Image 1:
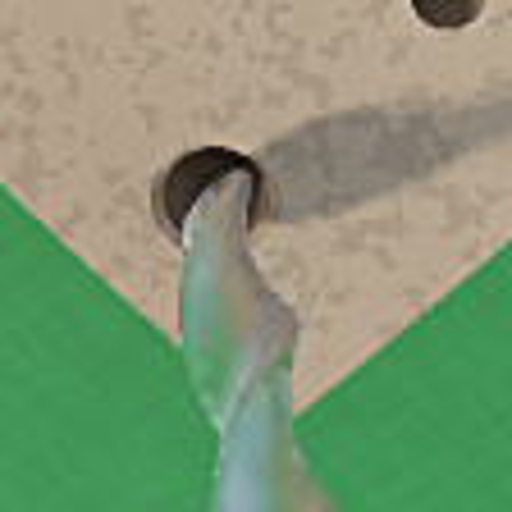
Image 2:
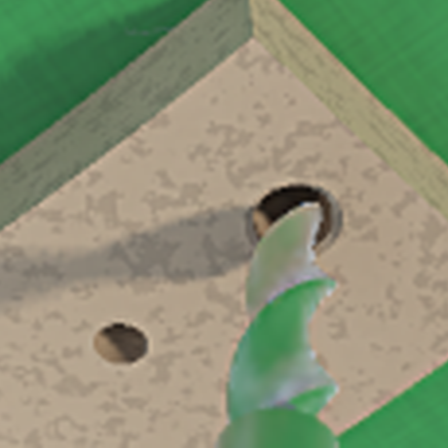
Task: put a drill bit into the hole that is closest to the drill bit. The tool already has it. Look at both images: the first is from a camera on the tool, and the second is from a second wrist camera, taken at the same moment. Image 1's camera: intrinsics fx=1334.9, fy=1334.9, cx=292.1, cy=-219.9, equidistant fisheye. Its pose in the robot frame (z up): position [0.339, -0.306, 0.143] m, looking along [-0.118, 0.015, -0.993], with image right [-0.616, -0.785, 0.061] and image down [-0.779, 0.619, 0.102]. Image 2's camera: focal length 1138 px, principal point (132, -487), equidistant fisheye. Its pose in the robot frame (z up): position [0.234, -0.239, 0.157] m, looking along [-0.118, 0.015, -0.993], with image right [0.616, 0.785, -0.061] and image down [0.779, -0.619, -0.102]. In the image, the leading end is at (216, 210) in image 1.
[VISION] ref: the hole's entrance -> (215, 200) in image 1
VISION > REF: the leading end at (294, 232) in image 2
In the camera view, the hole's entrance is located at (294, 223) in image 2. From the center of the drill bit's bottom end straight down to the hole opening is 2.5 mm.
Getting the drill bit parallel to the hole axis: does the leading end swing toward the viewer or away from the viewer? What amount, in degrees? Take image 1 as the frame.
away, 10°
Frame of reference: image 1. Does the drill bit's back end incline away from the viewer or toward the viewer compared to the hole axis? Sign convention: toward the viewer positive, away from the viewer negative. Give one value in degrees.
-10
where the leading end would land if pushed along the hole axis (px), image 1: (216, 199)
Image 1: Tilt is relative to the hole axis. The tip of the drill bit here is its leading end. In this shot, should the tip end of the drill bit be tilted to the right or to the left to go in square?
It should be tilted to the right.
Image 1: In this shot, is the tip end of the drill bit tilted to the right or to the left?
It's tilted to the left.
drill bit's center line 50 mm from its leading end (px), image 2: (278, 433)
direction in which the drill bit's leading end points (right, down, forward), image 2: [0.16, 0.26, 0.95]
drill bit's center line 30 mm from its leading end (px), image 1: (262, 432)
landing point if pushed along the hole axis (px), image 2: (293, 223)
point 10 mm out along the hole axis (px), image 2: (299, 263)
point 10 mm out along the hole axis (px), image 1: (216, 246)
